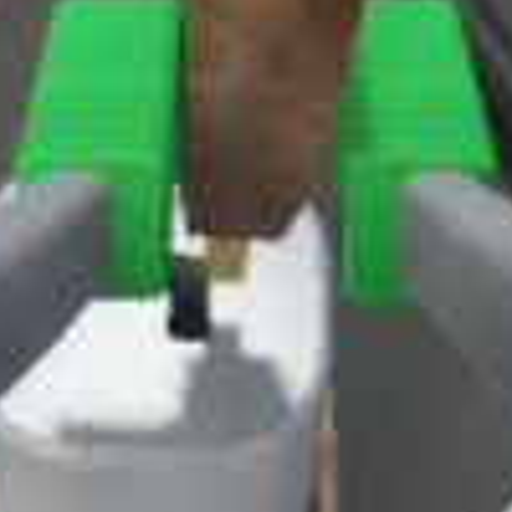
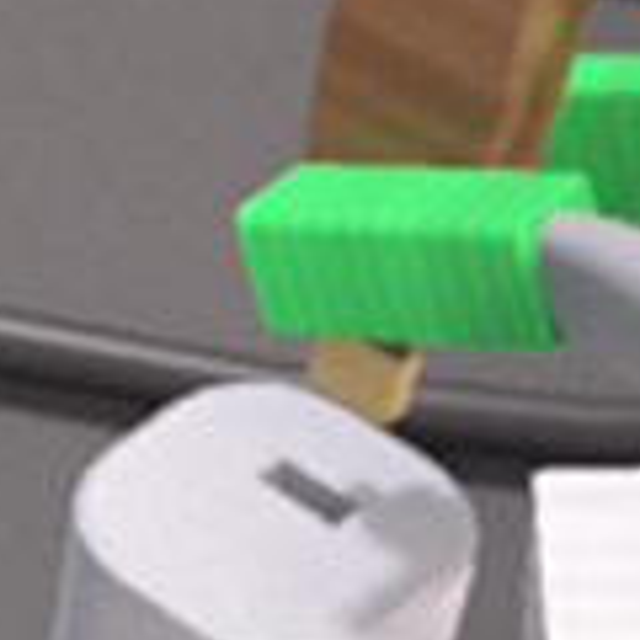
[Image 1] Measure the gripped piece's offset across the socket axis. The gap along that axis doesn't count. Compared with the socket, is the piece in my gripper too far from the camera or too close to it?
It's too close to the camera.
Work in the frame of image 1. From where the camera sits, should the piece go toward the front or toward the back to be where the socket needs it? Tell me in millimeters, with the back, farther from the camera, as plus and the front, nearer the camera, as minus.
+0.7 mm
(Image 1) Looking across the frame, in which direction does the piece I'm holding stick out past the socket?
To the right.
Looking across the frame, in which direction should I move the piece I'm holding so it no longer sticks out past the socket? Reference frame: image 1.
To the left.
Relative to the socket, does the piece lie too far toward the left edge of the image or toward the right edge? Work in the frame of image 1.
It lies too far toward the right edge.
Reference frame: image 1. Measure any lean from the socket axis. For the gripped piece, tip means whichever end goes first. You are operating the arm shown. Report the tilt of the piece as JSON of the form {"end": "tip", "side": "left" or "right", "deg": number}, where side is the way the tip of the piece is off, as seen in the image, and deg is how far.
{"end": "tip", "side": "left", "deg": 3}
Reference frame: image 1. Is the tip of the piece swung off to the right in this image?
No.
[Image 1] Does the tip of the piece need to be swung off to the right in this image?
Yes.
